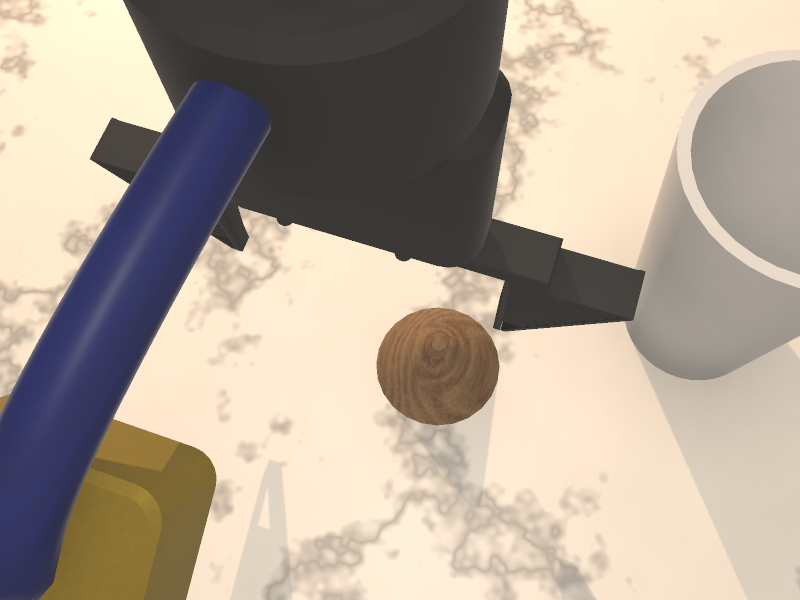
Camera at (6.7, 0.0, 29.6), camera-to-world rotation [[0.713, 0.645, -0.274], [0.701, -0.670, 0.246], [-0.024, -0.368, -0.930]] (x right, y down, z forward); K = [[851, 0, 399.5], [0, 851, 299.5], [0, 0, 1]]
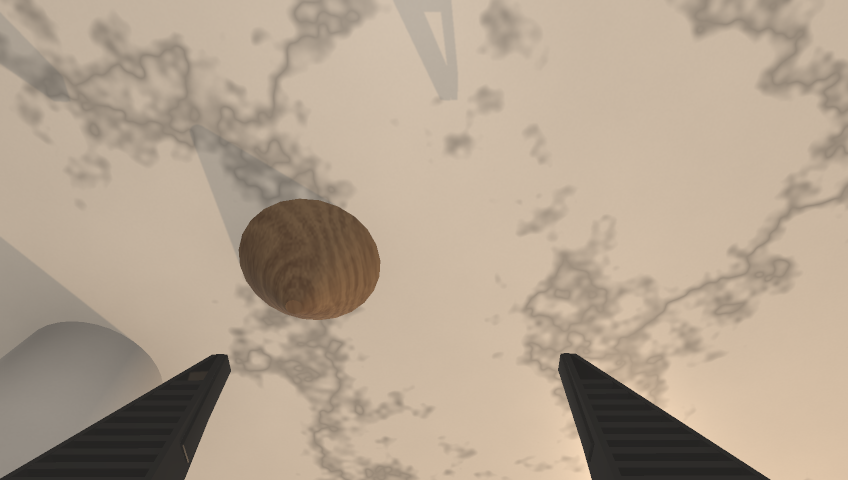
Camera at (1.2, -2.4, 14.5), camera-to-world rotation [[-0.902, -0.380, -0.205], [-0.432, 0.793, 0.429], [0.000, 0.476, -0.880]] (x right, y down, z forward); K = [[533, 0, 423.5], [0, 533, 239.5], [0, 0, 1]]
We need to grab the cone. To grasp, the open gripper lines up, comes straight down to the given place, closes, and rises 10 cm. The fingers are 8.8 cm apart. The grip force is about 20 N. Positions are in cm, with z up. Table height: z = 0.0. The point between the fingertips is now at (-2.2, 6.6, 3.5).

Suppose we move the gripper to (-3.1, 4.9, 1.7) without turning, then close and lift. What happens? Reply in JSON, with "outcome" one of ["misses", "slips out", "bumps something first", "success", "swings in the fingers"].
{"outcome": "bumps something first"}

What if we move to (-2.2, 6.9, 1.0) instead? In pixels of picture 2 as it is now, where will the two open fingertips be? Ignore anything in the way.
(253, 312) and (536, 312)

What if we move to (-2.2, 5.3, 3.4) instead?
(243, 323) and (584, 322)
